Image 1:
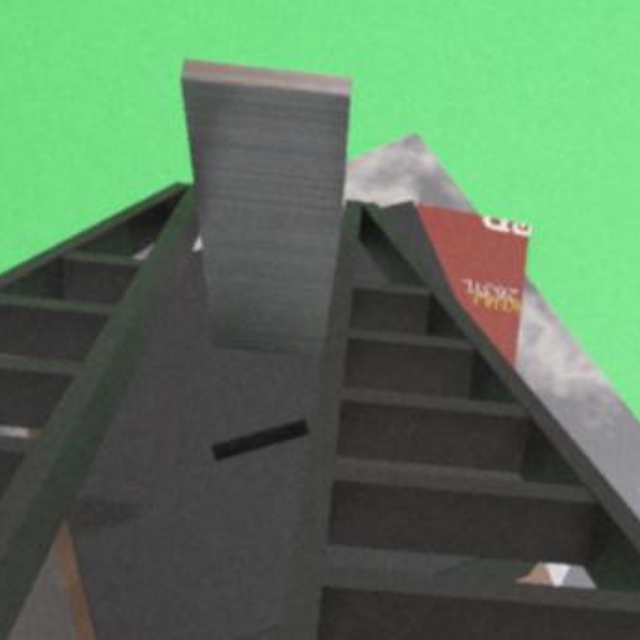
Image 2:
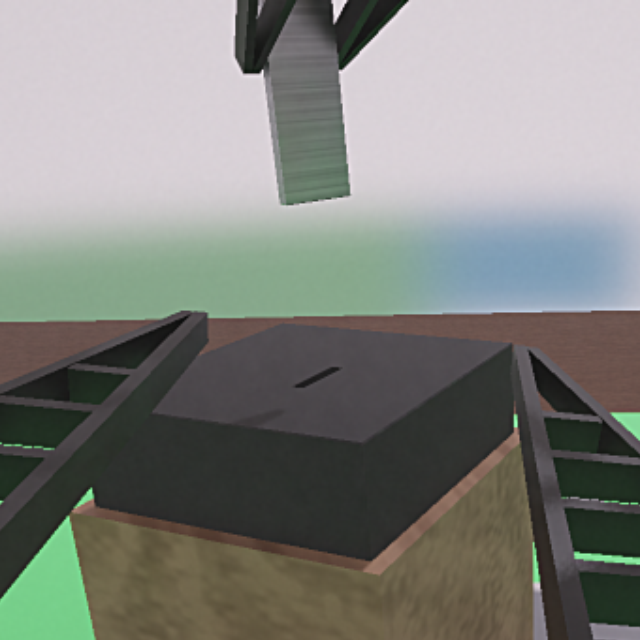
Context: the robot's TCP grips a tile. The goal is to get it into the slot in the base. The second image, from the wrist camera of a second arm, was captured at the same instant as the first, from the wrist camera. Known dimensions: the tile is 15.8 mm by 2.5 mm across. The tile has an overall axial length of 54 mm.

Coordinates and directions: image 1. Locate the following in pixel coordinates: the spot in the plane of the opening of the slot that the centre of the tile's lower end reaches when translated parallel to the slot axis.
(269, 456)
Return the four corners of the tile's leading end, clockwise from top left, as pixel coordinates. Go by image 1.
(217, 331), (334, 343), (332, 359), (214, 348)
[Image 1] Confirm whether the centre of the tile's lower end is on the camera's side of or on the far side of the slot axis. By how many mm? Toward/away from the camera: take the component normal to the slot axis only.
camera's side, 3.0 mm
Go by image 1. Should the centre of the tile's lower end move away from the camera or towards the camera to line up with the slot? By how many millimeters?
away, 3.0 mm
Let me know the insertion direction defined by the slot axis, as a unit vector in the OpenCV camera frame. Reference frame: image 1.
[-0.14, 0.48, 0.87]
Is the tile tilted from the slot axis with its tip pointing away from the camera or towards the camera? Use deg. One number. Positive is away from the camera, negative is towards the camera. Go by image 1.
+0.7
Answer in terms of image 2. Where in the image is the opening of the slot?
(318, 377)
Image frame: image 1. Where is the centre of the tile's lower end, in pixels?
(274, 345)
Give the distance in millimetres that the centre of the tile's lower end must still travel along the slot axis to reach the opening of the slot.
38.6 mm
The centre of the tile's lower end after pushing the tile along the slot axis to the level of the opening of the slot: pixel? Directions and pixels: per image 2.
(331, 378)
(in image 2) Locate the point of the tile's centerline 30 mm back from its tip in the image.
(298, 42)
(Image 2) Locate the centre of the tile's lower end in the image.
(316, 200)
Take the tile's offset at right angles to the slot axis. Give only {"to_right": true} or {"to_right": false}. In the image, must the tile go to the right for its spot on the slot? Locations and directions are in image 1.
{"to_right": false}
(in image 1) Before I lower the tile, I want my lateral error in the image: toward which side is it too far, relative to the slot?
The right.
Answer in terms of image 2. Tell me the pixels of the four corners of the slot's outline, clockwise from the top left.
(291, 386), (332, 366), (343, 367), (303, 388)
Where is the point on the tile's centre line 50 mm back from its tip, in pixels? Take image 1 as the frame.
(268, 103)
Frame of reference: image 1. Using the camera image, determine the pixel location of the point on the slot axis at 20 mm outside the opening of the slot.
(263, 386)
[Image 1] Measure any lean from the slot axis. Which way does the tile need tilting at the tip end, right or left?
Left
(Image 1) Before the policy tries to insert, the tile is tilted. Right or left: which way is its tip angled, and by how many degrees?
Right, 2.1 degrees
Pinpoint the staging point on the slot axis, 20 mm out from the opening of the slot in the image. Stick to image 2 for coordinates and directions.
(310, 288)
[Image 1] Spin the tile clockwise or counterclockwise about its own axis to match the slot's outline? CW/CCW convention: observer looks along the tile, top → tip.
counterclockwise
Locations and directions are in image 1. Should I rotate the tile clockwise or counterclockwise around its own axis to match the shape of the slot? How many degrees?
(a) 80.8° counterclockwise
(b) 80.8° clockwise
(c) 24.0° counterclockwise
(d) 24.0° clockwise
c
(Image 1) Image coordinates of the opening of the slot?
(261, 439)
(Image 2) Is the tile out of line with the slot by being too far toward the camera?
Yes
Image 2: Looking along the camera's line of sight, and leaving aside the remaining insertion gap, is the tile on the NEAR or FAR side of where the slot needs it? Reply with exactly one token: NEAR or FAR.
NEAR
